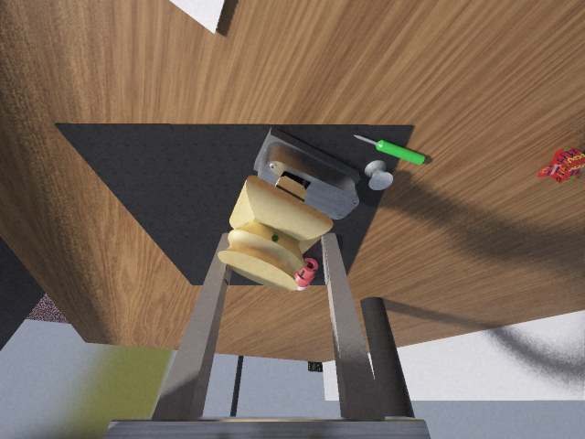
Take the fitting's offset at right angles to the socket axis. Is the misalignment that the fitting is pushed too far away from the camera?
No
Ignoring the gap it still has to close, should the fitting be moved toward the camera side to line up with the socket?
No
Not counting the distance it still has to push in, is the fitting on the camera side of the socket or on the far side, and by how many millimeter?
On the camera side, 2.4 mm.
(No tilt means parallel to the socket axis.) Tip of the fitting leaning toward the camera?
No
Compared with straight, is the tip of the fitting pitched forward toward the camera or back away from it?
The tip is pitched back away from the camera.
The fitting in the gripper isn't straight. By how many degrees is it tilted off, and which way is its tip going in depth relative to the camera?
2.8°, tip away from the camera
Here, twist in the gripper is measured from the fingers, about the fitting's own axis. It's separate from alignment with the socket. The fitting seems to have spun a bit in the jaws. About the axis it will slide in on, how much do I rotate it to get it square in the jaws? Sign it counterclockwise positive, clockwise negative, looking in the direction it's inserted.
27.1°
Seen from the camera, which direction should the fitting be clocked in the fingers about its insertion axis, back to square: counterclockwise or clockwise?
counterclockwise
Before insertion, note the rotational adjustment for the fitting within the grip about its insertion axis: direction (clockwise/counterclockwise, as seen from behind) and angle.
Counterclockwise, 27.1°
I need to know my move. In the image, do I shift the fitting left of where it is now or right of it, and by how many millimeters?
Right of it, 1.5 mm
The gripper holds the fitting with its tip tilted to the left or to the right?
The tip is tilted to the right.
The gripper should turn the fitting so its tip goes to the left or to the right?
So the tip goes to the left.
